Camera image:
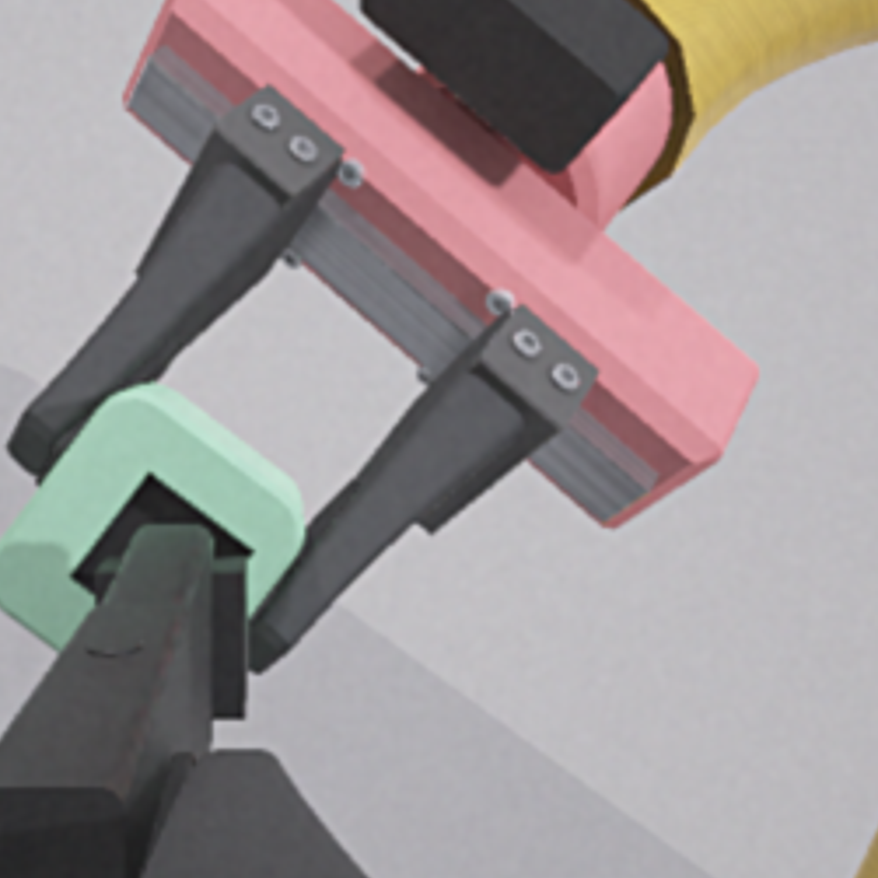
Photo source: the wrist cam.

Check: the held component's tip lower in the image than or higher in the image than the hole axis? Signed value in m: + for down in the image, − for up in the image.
+0.006
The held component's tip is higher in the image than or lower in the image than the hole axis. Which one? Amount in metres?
Lower, 0.006 m
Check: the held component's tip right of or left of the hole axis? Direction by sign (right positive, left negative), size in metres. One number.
+0.003
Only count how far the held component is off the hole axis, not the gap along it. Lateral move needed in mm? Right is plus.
-3 mm
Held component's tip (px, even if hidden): (178, 626)
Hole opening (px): (162, 564)
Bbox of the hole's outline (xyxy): [67, 470, 256, 657]
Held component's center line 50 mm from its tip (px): (118, 787)
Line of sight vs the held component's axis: 15 deg
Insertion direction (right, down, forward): [-0.02, -0.01, 1.00]
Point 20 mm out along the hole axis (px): (143, 599)
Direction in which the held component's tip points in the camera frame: [-0.02, -0.01, 1.00]
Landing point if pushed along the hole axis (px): (184, 608)
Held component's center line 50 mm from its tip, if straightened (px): (118, 787)
